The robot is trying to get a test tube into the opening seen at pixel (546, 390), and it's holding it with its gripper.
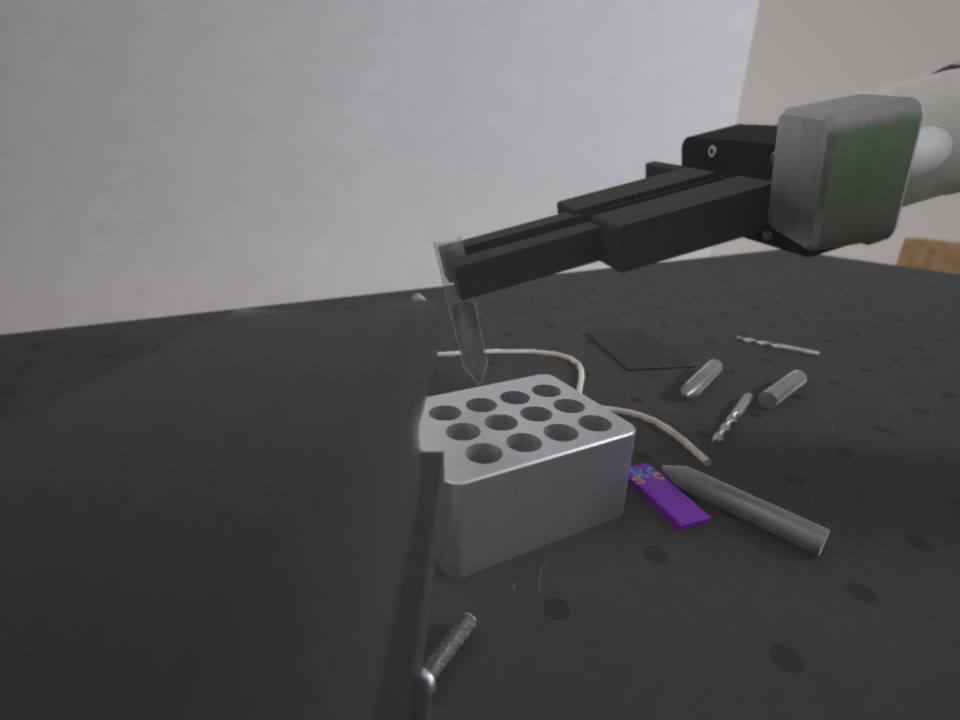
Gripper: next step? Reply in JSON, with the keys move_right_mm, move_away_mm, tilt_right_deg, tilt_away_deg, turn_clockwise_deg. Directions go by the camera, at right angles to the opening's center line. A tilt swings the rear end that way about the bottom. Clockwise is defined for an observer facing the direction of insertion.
{"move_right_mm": 29.2, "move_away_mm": 10.3, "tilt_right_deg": 11, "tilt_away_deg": 10, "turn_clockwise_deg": 0}
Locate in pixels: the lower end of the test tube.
(479, 382)
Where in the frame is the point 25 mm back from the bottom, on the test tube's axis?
(468, 331)
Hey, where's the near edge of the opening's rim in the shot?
(546, 396)
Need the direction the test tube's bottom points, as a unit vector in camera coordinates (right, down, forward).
[0.19, 0.85, 0.50]
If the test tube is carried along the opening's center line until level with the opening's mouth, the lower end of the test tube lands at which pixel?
(479, 396)
